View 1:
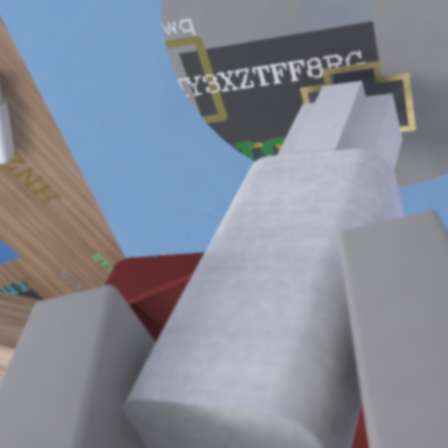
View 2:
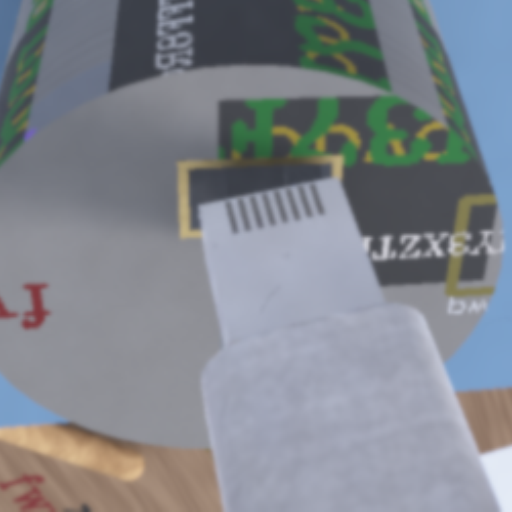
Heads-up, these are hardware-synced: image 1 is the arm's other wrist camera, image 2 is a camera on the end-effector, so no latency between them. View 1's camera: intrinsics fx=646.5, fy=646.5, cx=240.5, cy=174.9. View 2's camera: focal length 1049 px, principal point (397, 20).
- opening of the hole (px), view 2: (260, 196)
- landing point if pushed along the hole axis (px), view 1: (353, 109)
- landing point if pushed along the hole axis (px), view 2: (269, 196)
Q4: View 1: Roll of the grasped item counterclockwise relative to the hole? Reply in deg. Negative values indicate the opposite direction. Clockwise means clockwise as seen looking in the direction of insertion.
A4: +4
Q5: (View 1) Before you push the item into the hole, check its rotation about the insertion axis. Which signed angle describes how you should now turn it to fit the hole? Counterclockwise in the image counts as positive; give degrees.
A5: -4°
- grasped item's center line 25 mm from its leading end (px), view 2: (352, 490)
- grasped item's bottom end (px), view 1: (352, 120)
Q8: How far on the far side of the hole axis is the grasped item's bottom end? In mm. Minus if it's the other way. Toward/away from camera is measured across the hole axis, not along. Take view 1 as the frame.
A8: +0.2
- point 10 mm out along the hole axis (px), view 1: (356, 155)
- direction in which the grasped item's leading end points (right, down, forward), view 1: [0.33, -0.59, 0.74]
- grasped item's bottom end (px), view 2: (270, 216)
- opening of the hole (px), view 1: (358, 109)
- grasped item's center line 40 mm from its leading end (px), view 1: (255, 377)
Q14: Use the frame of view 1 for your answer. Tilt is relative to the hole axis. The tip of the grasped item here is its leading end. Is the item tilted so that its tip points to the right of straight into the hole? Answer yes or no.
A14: yes
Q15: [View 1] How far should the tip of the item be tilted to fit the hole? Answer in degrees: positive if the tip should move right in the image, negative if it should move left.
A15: -10°
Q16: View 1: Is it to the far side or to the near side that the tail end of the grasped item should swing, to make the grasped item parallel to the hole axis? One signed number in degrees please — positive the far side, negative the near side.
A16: +1
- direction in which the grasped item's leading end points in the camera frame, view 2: [-0.31, -0.58, 0.75]
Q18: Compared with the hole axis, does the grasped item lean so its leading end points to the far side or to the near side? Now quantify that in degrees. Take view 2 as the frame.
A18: near side, 4°
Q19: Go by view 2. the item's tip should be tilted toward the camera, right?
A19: no
